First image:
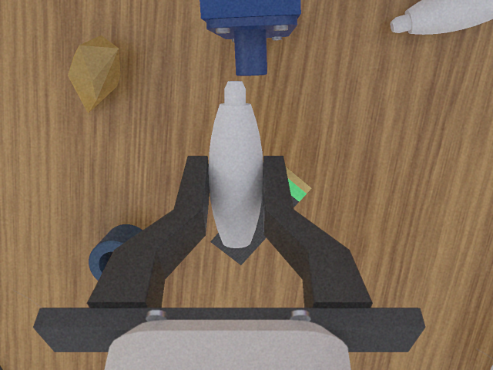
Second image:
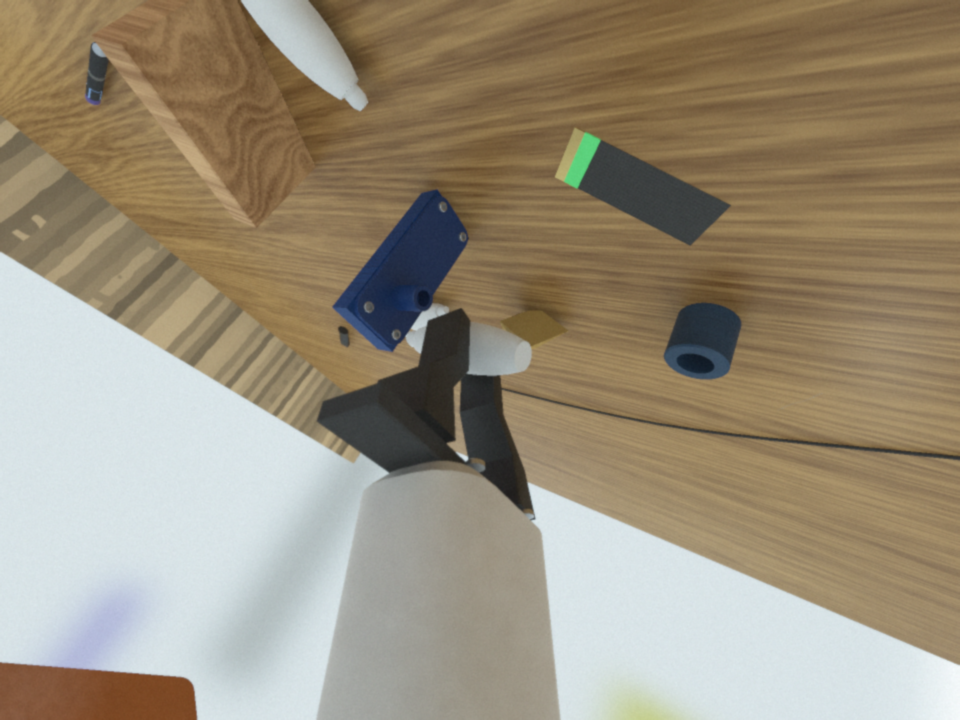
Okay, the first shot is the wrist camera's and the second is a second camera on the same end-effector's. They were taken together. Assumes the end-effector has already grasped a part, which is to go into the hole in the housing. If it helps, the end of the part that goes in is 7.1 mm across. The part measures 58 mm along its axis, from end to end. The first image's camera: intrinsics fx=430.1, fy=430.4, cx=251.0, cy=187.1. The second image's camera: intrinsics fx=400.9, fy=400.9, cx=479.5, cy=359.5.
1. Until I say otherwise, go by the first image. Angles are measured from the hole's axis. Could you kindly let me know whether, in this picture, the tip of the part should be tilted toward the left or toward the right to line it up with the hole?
The tip should be tilted toward the left.

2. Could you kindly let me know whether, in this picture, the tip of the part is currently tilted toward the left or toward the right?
The tip is tilted toward the right.

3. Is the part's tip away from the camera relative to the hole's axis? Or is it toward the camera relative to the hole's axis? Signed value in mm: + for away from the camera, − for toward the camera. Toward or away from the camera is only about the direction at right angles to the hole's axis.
-17.9

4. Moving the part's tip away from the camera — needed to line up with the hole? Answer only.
Yes
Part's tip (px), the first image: [235, 81]
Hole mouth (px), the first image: [251, 75]
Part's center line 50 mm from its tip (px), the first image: [236, 222]
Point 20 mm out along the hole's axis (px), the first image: [253, 129]
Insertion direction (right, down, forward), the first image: [-0.04, -0.96, -0.28]
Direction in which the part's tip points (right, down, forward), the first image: [0.00, -0.96, -0.28]
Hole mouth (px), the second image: [423, 298]
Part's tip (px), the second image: [410, 338]
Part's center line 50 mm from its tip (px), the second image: [504, 353]
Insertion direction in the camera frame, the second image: [-0.75, -0.12, 0.65]
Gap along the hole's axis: 1.2 mm
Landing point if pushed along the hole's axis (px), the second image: [408, 337]
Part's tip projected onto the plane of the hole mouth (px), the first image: [234, 77]

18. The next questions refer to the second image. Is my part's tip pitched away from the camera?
No.

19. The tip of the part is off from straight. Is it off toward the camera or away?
toward
